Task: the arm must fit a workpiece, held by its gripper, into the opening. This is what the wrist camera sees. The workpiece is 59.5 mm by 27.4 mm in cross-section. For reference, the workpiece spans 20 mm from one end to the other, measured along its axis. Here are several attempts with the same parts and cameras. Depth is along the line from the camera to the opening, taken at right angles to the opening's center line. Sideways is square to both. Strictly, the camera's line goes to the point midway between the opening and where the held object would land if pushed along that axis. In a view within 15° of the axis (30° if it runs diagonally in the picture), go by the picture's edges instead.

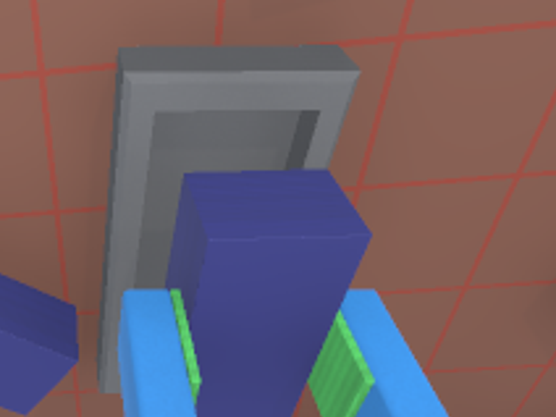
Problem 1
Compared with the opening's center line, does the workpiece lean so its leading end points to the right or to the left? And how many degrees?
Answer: left, 1.8°
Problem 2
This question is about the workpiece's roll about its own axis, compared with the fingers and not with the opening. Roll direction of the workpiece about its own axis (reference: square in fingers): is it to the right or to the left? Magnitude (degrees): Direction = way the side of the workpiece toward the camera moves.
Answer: 0.0°
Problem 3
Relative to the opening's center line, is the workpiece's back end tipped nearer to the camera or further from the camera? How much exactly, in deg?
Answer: further, 1.7°
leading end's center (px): (226, 283)
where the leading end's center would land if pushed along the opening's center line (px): (218, 261)

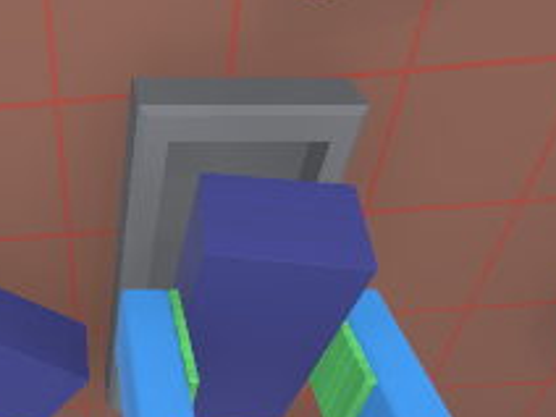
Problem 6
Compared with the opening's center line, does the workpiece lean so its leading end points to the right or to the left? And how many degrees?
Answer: right, 10.4°
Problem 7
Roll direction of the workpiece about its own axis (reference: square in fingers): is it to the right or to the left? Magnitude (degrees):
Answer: right, 0.2°
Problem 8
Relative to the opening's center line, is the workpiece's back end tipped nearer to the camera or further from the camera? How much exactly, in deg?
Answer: further, 5.5°
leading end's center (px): (238, 279)
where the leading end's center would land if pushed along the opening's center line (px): (232, 259)

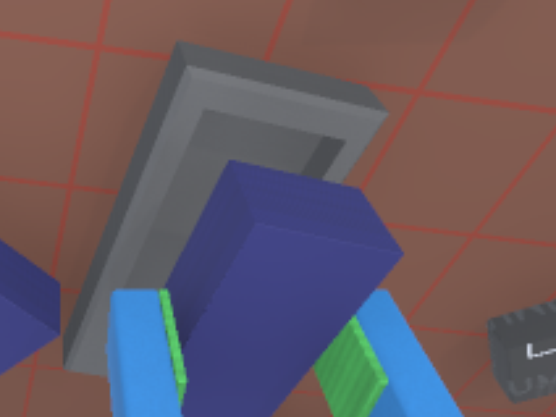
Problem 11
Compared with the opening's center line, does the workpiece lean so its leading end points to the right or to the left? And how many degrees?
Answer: left, 0.6°
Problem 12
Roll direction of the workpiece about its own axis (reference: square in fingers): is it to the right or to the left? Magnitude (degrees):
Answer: right, 14.2°
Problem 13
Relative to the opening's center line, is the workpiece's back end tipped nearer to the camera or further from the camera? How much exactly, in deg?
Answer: nearer, 0.9°
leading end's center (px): (228, 284)
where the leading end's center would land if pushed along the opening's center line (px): (216, 244)

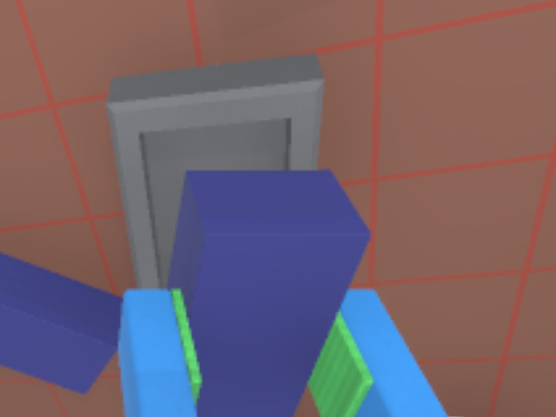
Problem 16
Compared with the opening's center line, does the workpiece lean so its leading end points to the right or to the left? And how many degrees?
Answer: left, 10.3°
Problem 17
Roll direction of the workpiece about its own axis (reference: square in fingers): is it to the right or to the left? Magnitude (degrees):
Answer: 0.0°
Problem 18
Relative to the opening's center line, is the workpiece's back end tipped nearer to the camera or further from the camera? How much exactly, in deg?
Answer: nearer, 0.3°
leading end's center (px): (228, 284)
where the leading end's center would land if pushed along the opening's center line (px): (225, 230)

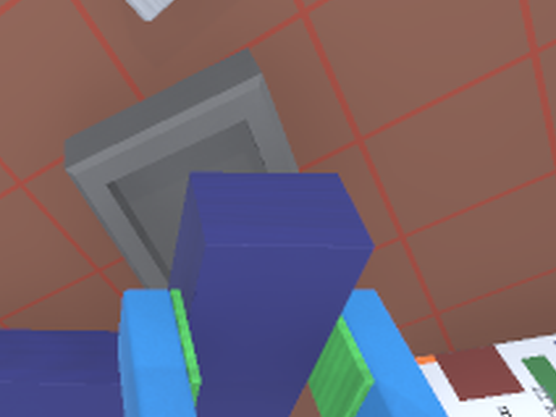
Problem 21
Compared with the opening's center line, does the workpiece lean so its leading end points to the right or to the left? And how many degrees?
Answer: right, 2.1°
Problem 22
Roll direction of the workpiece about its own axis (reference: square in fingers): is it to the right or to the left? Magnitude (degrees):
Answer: left, 0.1°
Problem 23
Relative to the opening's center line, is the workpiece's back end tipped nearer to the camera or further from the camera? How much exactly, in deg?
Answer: further, 2.1°
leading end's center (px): (231, 281)
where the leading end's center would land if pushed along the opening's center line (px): (219, 243)

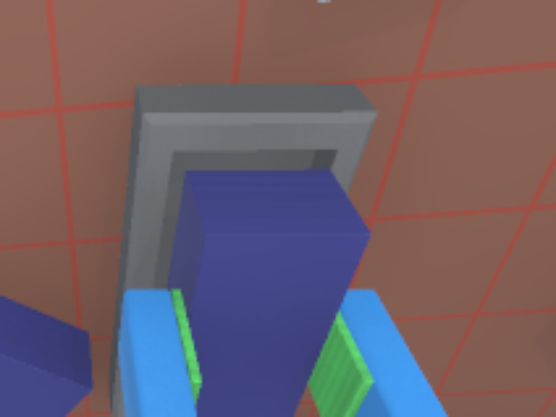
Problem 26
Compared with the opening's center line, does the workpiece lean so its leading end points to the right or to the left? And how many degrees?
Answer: left, 0.1°
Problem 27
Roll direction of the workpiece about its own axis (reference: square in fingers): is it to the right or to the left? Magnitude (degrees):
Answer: 0.0°
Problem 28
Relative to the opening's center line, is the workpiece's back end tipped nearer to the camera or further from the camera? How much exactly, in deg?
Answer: nearer, 0.1°
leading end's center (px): (228, 284)
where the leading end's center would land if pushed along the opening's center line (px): (225, 273)

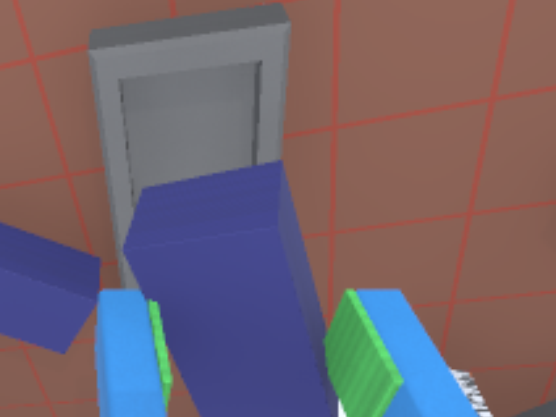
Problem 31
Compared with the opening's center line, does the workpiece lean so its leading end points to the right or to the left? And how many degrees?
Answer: right, 11.6°
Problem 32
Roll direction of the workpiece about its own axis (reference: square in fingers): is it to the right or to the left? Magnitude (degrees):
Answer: left, 25.5°
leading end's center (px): (246, 284)
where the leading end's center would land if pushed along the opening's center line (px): (228, 195)

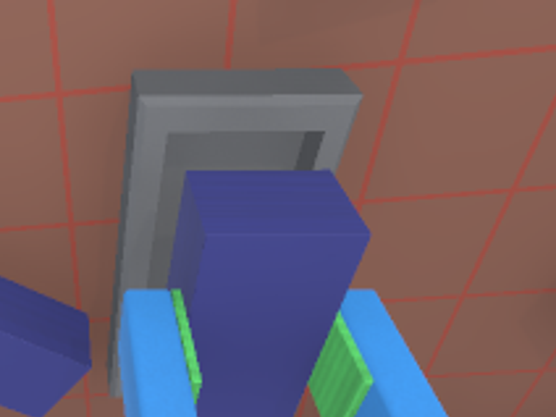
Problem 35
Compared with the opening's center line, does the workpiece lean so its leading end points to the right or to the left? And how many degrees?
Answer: 0.0°
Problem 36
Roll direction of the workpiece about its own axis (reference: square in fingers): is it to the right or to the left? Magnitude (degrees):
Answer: 0.0°
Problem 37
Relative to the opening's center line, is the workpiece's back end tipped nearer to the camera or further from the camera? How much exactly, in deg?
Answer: 0.0°
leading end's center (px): (228, 284)
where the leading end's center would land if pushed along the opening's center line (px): (218, 252)
